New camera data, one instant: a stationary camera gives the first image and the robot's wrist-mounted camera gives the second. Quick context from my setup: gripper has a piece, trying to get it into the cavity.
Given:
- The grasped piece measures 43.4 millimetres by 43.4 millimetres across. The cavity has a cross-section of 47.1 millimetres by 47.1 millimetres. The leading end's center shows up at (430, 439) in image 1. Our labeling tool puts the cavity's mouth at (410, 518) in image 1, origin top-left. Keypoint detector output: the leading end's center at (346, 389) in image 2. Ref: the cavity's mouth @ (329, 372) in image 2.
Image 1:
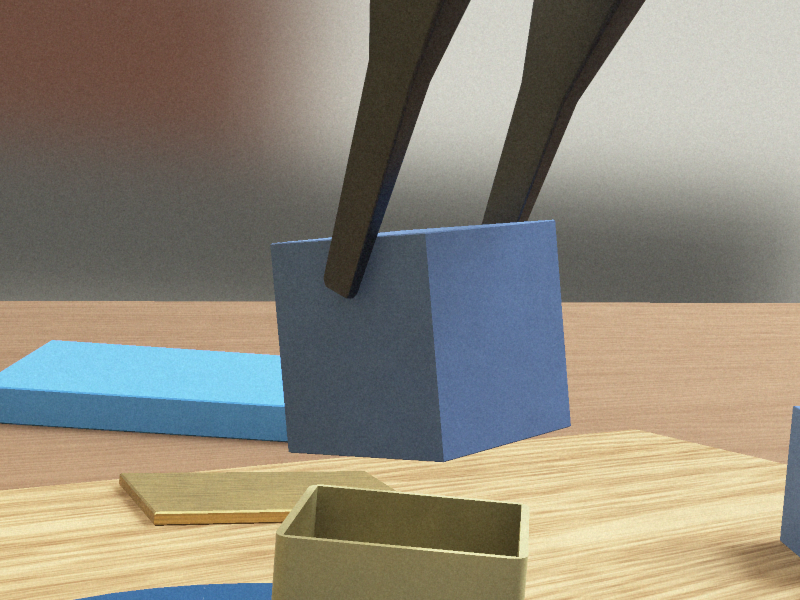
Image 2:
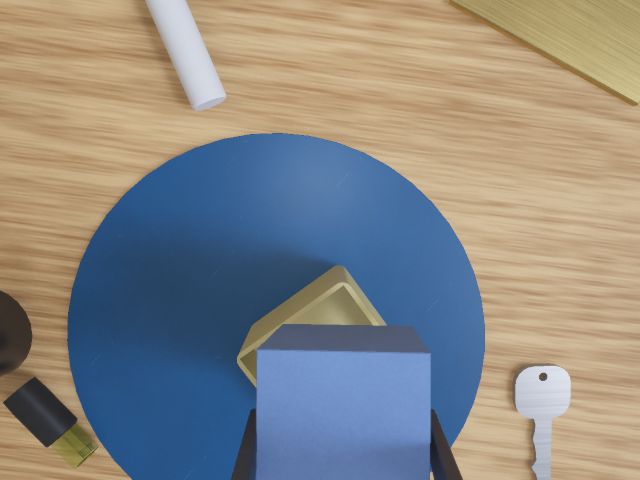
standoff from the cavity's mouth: 16.5 mm
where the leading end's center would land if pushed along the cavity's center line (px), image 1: (424, 514)
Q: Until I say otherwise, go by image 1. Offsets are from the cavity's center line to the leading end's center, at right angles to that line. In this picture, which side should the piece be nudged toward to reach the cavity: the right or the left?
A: It should be nudged toward the left.
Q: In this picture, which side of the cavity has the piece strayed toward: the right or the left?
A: It has strayed toward the right.
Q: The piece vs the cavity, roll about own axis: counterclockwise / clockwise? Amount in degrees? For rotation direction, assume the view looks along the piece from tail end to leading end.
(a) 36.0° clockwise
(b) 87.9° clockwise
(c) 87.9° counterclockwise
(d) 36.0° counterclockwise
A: a
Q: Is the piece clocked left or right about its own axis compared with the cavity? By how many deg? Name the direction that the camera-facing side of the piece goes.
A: left, 36.0°
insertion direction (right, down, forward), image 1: [-0.07, 0.99, 0.09]
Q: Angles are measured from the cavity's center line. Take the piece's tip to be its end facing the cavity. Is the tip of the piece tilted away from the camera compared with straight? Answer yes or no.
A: no
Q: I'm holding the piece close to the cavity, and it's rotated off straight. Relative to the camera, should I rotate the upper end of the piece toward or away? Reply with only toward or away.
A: toward
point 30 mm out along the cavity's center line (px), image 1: (420, 380)
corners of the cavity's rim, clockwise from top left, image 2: (239, 359), (343, 285), (417, 386), (315, 455)
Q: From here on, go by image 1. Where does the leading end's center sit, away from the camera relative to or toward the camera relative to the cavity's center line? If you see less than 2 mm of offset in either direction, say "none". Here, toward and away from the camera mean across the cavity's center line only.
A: away
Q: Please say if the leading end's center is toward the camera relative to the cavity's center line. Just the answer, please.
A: no
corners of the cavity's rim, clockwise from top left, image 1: (317, 485), (521, 504), (518, 557), (283, 534)
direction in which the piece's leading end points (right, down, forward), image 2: [0.08, 0.00, 1.00]
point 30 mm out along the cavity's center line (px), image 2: (330, 408)
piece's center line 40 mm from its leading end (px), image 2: (342, 431)
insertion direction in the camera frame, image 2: [0.00, -0.14, 0.99]
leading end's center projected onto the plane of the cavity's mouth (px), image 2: (344, 370)
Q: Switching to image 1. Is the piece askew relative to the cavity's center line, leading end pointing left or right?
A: right
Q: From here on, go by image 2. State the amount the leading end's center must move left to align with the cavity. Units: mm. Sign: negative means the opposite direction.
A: 5.6
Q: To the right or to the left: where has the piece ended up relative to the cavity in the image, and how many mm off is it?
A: To the right, 5.6 mm
